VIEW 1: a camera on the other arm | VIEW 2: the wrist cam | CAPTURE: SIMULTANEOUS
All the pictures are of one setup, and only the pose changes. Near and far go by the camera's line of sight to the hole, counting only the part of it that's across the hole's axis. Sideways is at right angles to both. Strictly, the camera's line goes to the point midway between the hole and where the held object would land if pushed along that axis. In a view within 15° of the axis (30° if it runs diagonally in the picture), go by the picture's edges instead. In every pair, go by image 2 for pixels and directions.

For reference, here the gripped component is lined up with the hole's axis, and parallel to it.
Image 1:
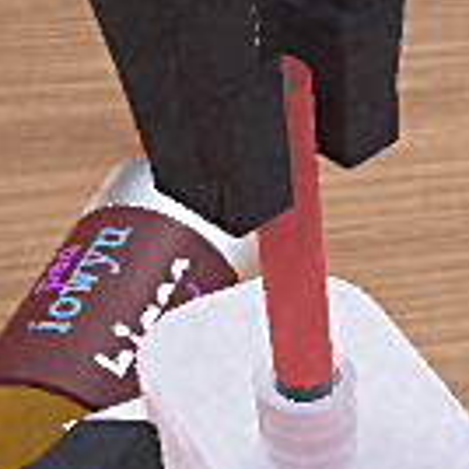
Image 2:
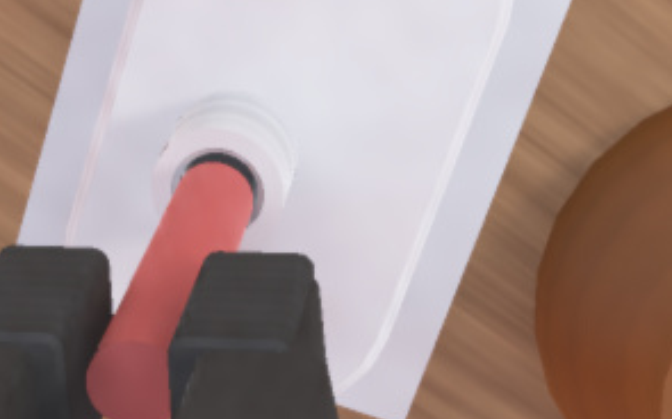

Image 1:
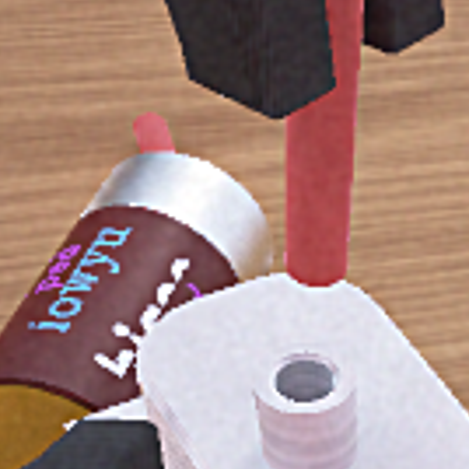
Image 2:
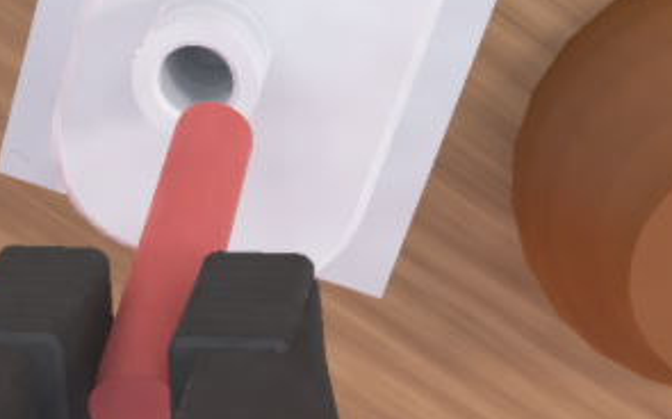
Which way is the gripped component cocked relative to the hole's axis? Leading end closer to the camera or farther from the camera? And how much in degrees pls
closer, 7 deg
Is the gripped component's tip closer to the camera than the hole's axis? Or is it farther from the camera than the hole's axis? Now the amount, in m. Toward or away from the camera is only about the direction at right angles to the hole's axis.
closer, 0.0022 m

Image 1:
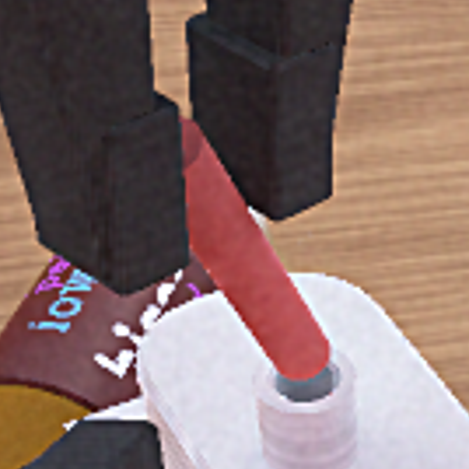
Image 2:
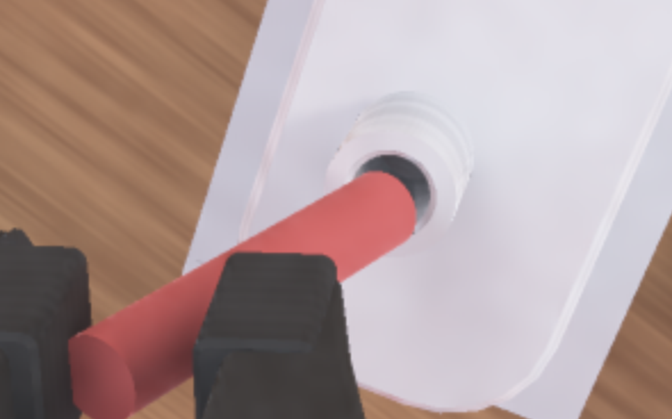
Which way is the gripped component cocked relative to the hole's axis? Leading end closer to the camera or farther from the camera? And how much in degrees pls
closer, 10 deg
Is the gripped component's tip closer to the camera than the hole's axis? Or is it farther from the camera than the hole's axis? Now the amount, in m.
0.0000 m

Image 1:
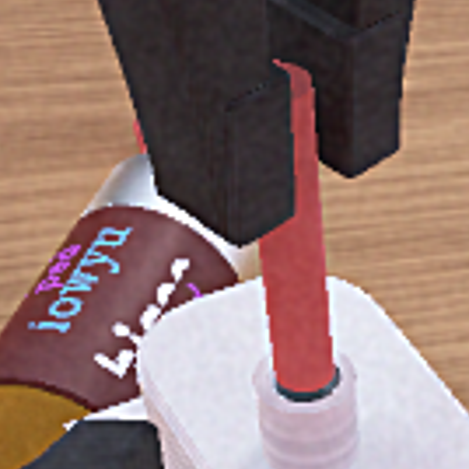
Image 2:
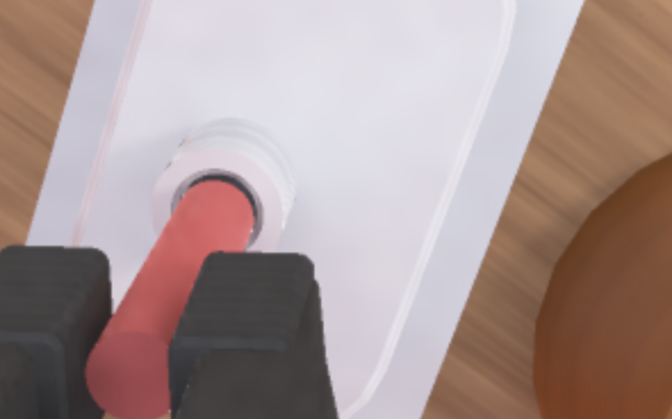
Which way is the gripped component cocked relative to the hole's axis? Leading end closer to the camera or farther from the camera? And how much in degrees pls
0 deg
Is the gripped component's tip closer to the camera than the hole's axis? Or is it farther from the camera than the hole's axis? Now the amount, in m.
farther, 0.0001 m

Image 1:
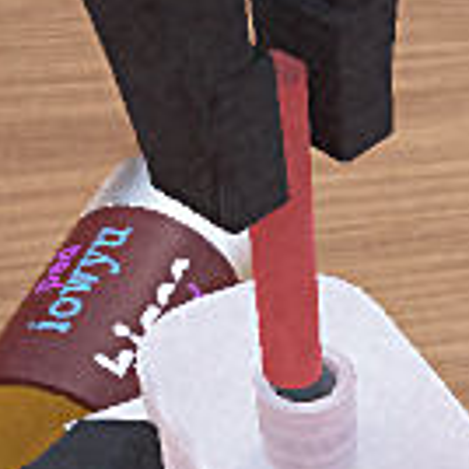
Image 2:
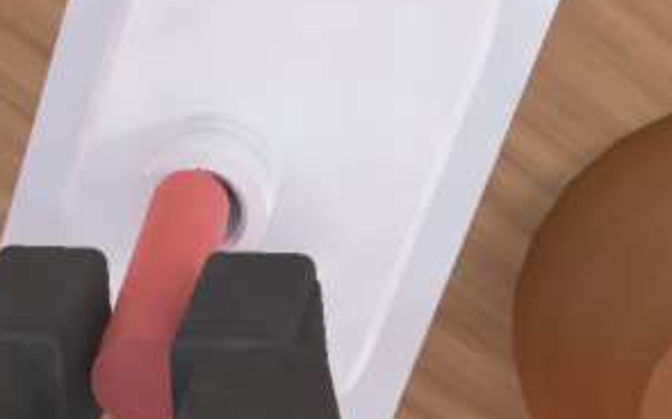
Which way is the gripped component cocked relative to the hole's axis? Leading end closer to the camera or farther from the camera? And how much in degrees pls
farther, 2 deg
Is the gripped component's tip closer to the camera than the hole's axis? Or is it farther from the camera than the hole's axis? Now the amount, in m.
closer, 0.0007 m

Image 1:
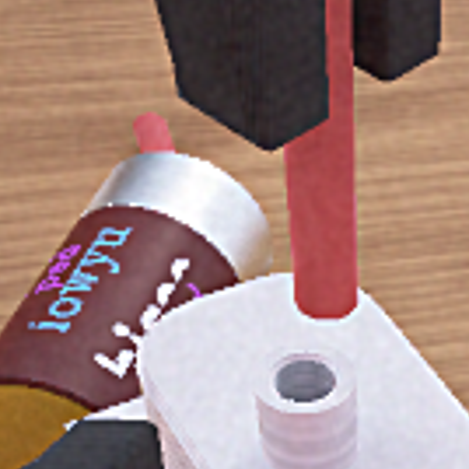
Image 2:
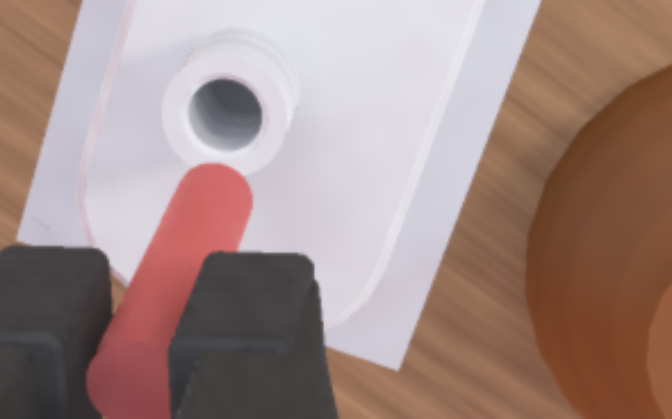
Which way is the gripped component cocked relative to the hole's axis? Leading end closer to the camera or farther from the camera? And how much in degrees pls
closer, 2 deg
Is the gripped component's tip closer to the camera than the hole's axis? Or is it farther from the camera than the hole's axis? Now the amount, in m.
farther, 0.0030 m
